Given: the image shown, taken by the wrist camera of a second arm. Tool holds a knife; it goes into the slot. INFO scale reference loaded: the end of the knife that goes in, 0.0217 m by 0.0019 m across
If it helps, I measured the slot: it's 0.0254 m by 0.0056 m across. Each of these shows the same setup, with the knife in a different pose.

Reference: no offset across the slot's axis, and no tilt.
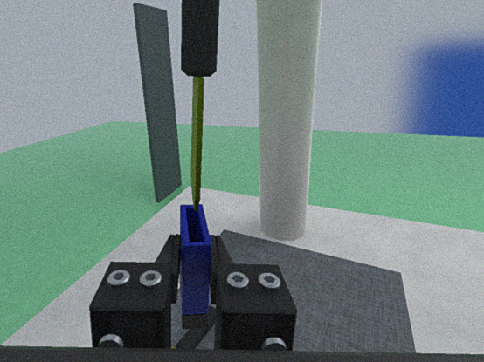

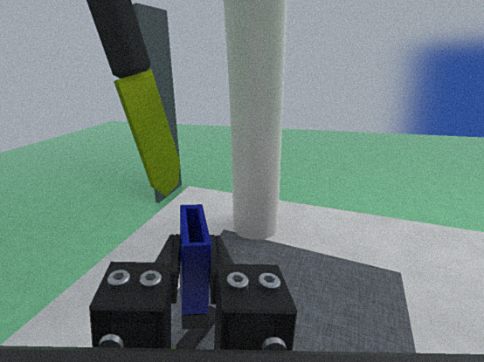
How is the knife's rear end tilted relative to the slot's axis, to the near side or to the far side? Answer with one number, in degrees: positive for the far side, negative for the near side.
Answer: -2
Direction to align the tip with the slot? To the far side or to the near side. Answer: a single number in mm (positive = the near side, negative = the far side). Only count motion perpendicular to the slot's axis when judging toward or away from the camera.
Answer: 11.0
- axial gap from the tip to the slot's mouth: 9.6 mm

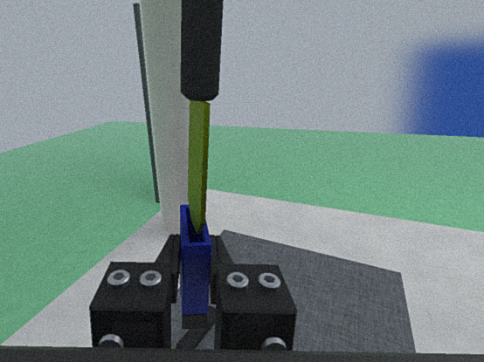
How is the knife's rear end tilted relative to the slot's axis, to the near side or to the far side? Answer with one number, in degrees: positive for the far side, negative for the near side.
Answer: 0
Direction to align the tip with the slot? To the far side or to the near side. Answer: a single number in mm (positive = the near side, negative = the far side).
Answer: -3.4
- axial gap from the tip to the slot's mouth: 0.4 mm

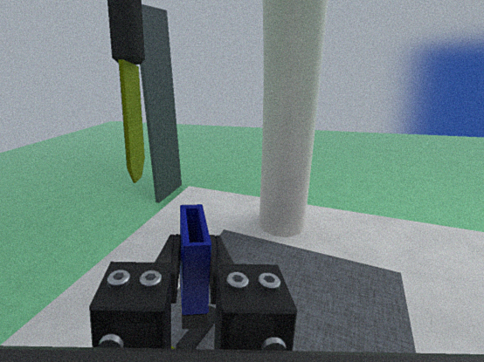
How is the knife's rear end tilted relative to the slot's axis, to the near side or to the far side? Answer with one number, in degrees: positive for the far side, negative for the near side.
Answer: 8
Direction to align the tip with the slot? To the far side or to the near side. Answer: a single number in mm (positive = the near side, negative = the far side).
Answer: 17.7
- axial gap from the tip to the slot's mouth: 11.9 mm

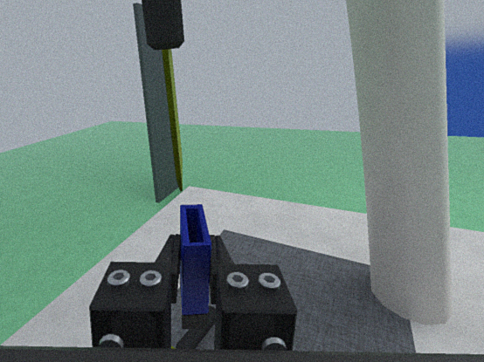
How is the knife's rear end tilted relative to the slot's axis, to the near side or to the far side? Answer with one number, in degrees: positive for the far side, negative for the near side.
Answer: -4
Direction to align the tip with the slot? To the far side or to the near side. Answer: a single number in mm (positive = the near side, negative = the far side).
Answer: -0.3
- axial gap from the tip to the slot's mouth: 17.1 mm
